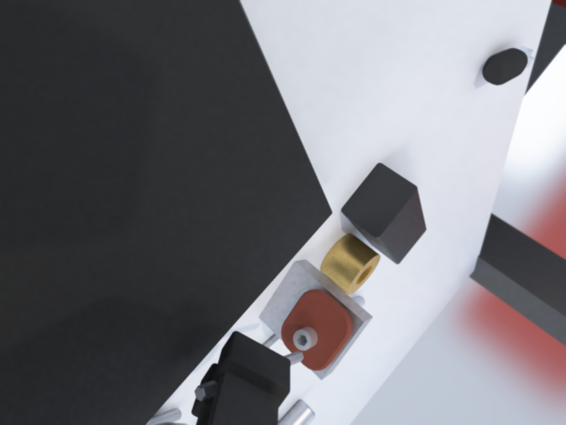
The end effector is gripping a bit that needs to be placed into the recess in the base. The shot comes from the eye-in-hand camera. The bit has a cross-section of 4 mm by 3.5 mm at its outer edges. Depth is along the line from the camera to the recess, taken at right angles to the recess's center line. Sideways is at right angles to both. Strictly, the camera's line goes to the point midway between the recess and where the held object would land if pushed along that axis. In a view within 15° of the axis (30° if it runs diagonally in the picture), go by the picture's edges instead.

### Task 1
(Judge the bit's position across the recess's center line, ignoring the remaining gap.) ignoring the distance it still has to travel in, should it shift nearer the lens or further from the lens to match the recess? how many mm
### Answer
further from the lens, 2 mm
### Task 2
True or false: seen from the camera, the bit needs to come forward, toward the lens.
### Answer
False
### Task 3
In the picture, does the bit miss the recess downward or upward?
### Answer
It misses downward in the picture.
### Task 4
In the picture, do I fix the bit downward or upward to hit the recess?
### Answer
Fix it upward in the picture.
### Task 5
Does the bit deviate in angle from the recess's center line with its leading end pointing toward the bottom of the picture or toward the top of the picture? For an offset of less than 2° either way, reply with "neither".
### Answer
Down
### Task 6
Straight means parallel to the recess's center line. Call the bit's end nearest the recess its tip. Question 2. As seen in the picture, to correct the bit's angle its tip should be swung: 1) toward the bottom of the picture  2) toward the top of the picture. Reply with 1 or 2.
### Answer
2
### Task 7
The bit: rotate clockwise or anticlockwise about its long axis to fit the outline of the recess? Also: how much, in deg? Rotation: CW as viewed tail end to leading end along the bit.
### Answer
Can't tell exactly from this view: probably between 4.0° clockwise and 24.0° anticlockwise. I'd look again from closer, or from another side.
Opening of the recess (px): [302, 340]
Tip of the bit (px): [299, 356]
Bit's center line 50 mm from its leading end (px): [214, 387]
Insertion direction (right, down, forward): [0.50, 0.03, 0.86]
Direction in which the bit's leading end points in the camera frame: [0.50, 0.12, 0.86]
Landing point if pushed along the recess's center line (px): [311, 349]
